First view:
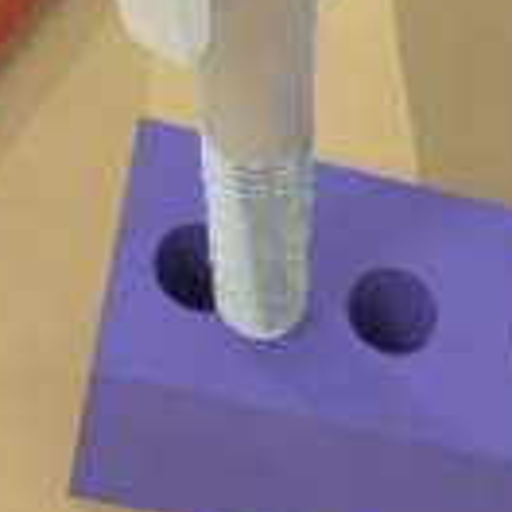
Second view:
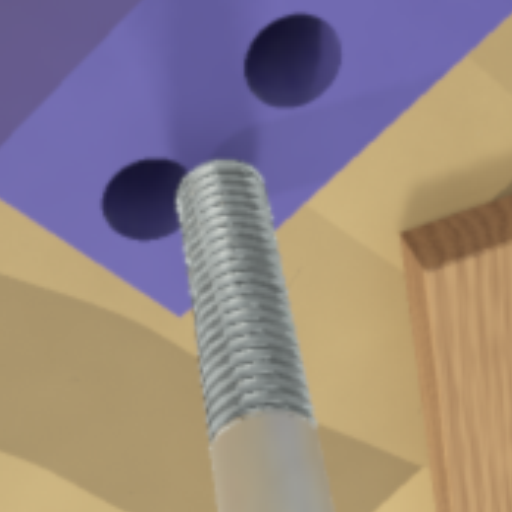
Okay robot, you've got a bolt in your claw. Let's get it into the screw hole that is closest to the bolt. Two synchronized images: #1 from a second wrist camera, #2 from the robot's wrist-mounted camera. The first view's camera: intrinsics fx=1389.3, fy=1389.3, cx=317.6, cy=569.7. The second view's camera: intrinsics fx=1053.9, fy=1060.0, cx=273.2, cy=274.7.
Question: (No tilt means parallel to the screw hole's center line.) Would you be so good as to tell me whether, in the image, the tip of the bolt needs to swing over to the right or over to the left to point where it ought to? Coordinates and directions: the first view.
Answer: It needs to swing 11° over to the left.

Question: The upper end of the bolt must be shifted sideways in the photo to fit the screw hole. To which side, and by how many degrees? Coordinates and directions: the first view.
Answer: Right, 11°

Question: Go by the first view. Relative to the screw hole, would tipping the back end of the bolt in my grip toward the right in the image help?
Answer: Yes

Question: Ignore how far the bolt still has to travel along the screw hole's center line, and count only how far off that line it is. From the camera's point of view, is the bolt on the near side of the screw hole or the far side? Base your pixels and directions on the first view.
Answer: The near side.

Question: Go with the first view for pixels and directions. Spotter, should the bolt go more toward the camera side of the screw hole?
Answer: No

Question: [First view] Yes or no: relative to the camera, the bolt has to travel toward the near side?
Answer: No

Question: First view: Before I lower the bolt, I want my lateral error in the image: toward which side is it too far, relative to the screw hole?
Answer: The right.

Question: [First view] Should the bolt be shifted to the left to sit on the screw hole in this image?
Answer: Yes

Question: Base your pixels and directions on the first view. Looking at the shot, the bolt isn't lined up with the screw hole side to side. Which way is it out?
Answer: Right
